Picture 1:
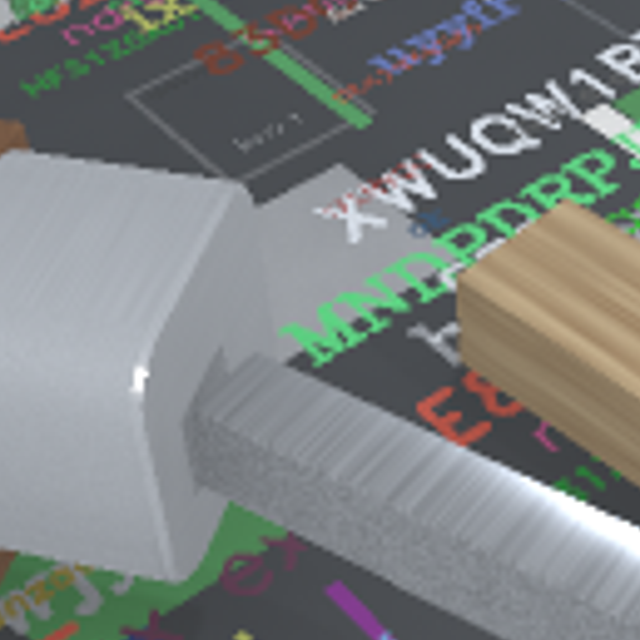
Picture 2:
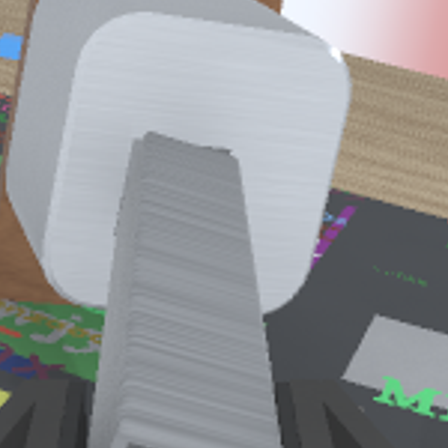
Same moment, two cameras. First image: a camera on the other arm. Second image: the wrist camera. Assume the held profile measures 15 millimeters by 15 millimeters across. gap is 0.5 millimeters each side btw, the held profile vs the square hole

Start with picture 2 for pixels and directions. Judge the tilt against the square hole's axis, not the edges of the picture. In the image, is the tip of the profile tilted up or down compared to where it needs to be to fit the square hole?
down
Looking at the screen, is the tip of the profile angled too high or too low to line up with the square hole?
Too low
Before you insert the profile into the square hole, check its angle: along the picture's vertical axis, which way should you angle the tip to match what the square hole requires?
Up
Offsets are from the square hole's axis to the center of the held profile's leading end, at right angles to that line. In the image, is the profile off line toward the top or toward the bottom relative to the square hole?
Toward the top
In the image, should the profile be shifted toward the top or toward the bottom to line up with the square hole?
Toward the bottom
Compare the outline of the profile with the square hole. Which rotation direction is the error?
Clockwise
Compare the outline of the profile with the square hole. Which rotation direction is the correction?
Counterclockwise
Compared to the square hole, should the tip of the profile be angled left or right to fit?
Left.
